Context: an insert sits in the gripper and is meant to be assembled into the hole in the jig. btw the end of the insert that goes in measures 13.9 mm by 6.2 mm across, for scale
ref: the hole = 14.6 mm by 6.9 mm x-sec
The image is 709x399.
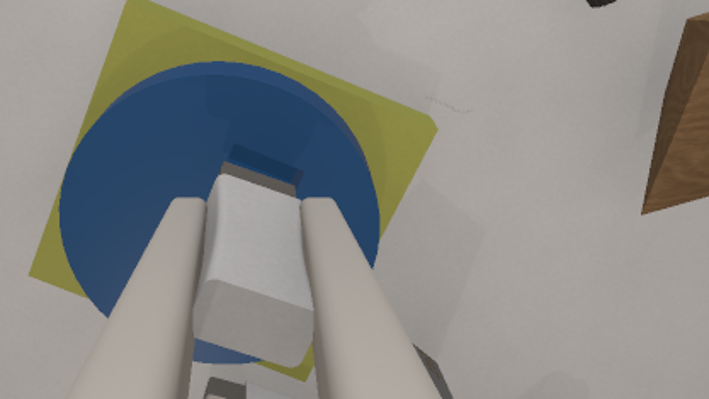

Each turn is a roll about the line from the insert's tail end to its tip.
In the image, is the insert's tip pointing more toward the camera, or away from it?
Away
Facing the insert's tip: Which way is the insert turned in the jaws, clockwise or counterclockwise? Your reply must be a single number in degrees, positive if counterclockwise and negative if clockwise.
21
